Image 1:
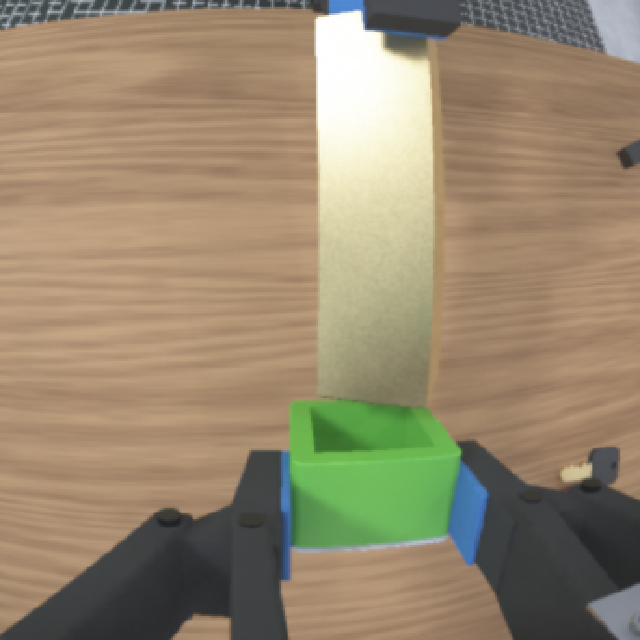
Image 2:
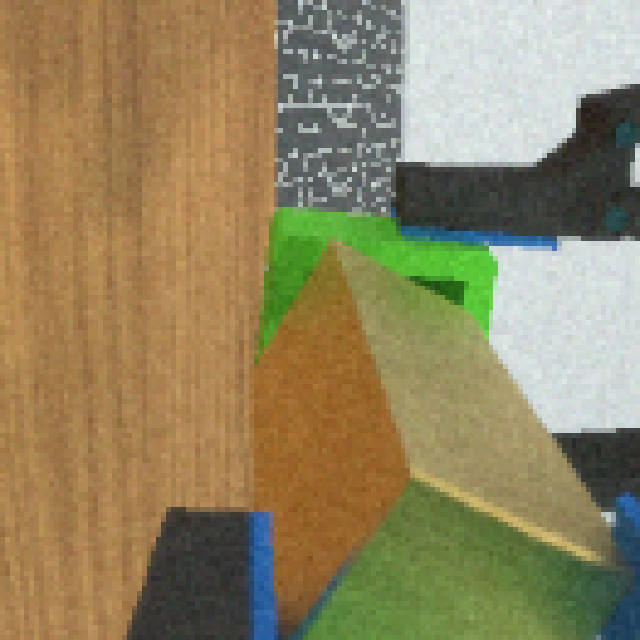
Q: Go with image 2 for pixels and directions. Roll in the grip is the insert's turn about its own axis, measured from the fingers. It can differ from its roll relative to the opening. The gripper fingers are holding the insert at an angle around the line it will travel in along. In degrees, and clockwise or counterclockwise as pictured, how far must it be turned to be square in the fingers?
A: 29 degrees, counterclockwise
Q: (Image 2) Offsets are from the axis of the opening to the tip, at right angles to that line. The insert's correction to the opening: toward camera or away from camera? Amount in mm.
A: Away from camera, 5.8 mm.
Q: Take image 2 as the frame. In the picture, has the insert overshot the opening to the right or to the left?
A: It has overshot to the left.
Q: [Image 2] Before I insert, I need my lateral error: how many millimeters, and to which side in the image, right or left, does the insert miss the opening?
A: 1.9 mm, left
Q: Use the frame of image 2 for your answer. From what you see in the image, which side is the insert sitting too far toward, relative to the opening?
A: The left
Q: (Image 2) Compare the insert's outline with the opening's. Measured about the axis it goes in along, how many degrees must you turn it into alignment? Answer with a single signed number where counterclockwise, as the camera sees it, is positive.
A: +24 degrees
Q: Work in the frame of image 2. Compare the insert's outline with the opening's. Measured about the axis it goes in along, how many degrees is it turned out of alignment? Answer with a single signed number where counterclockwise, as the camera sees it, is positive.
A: -24 degrees
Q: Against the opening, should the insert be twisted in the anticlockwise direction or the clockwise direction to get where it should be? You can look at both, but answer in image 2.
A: anticlockwise
